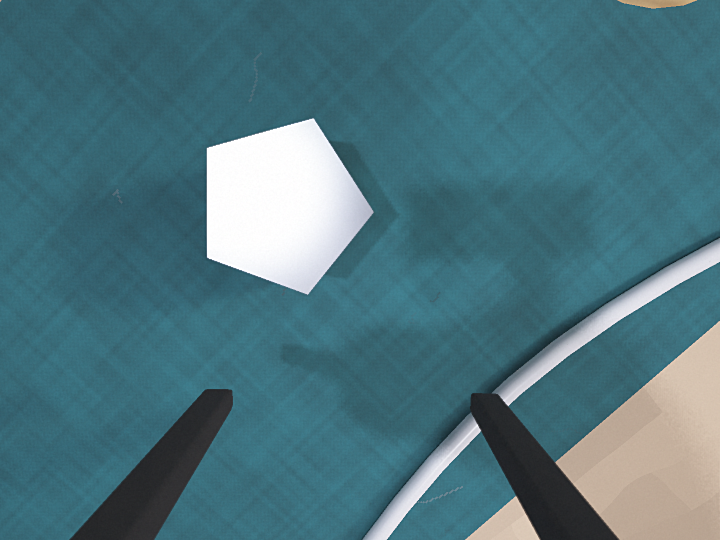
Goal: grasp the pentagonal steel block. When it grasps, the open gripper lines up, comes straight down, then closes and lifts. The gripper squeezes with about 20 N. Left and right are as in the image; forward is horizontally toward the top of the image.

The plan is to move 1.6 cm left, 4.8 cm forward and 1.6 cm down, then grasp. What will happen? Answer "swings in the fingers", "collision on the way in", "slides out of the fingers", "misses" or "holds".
holds

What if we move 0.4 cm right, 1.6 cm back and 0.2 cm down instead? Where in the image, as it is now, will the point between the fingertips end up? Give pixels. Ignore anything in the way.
(365, 451)

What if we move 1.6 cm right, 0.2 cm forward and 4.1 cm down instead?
(398, 342)

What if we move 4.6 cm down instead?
(353, 345)

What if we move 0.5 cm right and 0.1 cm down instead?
(369, 399)

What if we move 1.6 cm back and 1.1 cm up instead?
(351, 483)

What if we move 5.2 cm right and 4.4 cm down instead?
(498, 346)

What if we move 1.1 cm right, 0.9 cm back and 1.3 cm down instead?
(389, 409)

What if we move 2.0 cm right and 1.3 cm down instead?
(422, 380)
